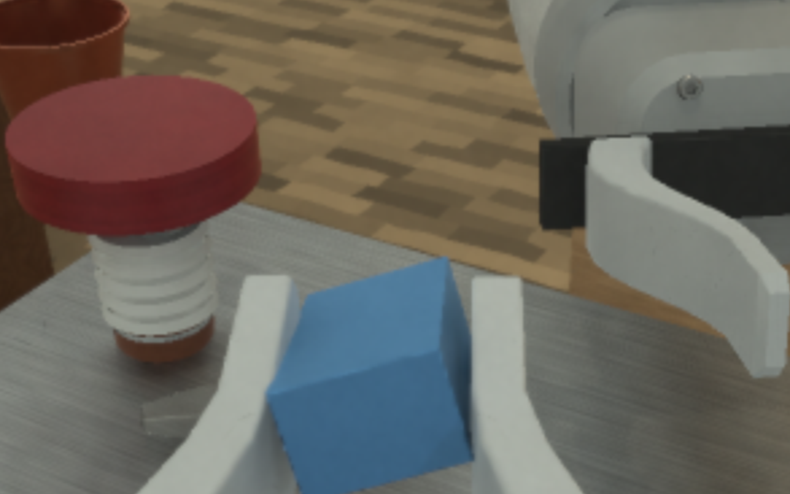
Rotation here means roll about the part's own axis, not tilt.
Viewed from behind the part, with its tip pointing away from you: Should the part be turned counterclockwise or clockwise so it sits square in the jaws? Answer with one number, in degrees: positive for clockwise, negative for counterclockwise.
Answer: +16
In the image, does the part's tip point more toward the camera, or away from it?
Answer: Away
